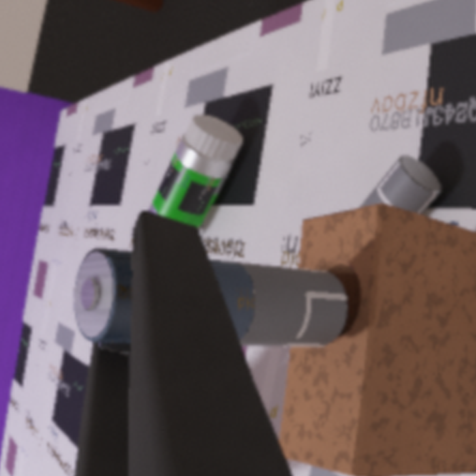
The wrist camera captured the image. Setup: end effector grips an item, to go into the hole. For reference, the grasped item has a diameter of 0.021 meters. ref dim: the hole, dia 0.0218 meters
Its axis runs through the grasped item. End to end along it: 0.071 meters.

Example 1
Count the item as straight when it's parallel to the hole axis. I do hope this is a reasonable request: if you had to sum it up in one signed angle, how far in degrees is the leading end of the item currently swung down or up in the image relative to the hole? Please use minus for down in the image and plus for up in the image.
+4°
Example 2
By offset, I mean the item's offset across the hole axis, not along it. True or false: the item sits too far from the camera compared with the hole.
False
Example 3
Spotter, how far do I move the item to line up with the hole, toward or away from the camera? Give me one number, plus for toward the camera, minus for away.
-5 mm
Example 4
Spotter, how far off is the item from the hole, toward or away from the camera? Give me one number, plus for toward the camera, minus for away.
+5 mm
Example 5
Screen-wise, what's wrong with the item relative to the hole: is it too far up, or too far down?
It's too far down on the screen.
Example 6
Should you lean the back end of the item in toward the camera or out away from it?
away
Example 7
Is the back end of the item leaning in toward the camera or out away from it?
toward
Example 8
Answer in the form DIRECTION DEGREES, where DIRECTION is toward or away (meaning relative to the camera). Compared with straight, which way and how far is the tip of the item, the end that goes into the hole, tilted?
away 7
